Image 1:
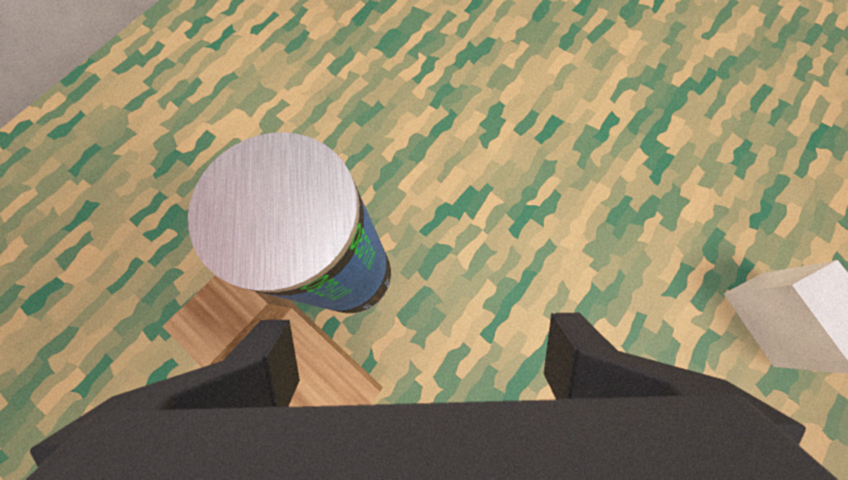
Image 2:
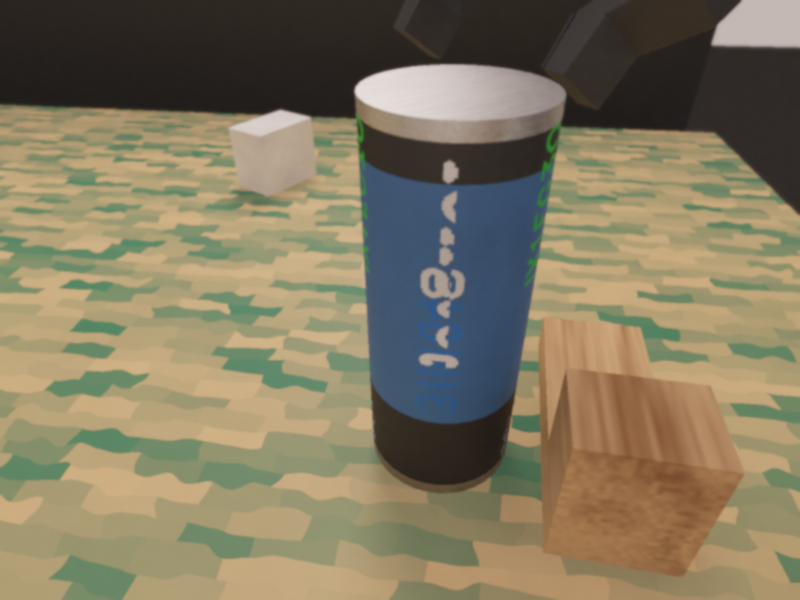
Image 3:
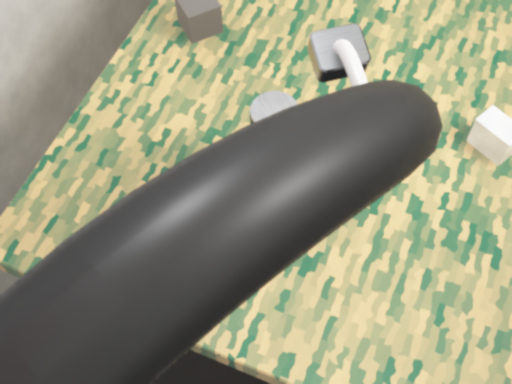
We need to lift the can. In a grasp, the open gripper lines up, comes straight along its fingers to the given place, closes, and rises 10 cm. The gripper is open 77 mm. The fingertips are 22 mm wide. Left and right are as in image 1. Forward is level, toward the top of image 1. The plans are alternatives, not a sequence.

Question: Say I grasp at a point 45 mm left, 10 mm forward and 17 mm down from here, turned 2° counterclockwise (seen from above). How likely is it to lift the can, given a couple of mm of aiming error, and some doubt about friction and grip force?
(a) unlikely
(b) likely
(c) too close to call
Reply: a

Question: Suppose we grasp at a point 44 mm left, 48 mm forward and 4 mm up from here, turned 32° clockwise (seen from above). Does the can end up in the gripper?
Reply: Yes.

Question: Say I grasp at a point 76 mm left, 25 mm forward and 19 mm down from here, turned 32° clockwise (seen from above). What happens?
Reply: A finger catches its edge, and pushes it aside.

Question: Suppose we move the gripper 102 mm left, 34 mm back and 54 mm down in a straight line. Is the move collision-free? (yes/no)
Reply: yes

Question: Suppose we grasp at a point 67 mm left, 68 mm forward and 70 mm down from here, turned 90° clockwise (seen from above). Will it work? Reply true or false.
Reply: false

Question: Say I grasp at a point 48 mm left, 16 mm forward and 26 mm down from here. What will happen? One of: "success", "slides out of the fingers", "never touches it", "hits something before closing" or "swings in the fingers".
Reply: slides out of the fingers

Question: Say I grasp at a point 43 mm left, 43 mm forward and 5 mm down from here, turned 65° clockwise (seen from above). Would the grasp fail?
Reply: No.

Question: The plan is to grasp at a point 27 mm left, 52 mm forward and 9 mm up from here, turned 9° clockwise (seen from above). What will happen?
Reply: A finger hits the can on the way in.

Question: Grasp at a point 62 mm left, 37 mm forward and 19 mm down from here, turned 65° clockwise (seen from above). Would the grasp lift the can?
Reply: Yes.

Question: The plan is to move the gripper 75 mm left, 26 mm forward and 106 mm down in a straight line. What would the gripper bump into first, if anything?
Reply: The stepped wooden block

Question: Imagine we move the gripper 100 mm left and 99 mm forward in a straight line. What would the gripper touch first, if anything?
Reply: The can
